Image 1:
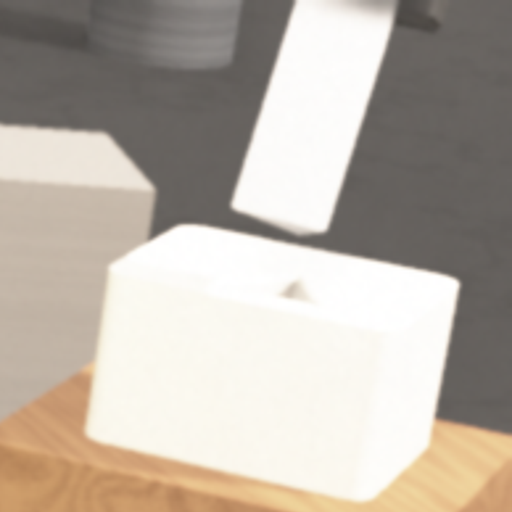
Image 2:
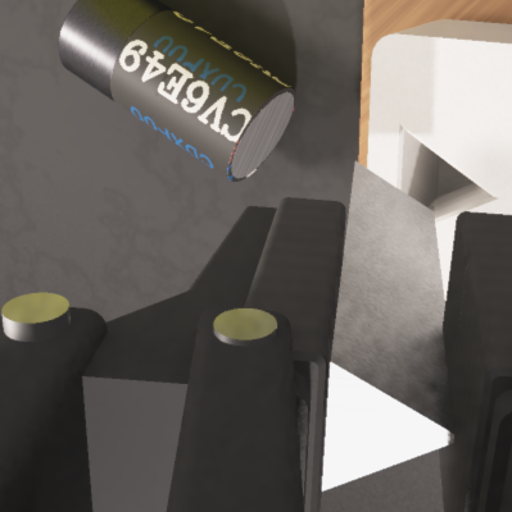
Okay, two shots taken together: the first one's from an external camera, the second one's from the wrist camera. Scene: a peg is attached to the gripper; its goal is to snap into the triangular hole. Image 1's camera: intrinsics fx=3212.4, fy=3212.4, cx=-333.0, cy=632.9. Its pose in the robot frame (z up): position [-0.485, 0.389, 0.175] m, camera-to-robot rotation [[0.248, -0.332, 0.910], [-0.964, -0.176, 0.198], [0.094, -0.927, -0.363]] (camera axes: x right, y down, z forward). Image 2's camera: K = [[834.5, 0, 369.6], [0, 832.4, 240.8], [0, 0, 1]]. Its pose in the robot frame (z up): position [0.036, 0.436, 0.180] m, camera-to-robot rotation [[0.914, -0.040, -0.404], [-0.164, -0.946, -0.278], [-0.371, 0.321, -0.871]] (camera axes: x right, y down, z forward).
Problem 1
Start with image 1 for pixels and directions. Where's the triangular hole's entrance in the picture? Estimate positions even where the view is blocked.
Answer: (276,288)

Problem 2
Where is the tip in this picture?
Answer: (285,224)

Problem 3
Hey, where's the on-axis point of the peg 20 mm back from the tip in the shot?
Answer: (327,92)

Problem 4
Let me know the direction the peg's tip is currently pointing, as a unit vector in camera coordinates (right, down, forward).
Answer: [-0.29, 0.95, 0.06]

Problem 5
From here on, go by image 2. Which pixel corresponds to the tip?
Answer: (379,207)

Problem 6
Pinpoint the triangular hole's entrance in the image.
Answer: (429,187)

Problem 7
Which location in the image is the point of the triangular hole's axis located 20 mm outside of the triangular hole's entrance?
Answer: (385,225)

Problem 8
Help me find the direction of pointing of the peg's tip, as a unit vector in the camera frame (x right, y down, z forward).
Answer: [0.02, -0.41, 0.91]

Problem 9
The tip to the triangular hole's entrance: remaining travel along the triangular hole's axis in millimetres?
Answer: 10.9 mm

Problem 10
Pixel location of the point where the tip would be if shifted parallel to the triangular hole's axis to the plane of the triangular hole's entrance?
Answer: (403,188)

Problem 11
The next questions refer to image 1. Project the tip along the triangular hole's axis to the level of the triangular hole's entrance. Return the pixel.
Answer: (273,295)

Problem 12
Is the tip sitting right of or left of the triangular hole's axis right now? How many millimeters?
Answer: 0.3 mm left

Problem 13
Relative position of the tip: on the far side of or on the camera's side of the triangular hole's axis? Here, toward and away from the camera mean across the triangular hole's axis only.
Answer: Camera's side

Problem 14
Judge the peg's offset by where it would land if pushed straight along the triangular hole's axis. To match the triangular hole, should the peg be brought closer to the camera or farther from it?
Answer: Farther

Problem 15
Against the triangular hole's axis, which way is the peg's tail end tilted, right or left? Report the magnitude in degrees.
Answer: 8° right

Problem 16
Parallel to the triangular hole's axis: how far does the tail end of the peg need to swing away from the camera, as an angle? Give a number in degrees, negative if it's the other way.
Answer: -19

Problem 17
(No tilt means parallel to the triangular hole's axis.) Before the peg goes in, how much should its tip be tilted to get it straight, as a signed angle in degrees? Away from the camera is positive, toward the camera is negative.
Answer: +19°

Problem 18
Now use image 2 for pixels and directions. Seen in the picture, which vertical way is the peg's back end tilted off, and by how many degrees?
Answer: Down, 4°

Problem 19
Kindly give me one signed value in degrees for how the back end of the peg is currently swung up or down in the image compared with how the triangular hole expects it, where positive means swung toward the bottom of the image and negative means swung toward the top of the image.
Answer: +4°
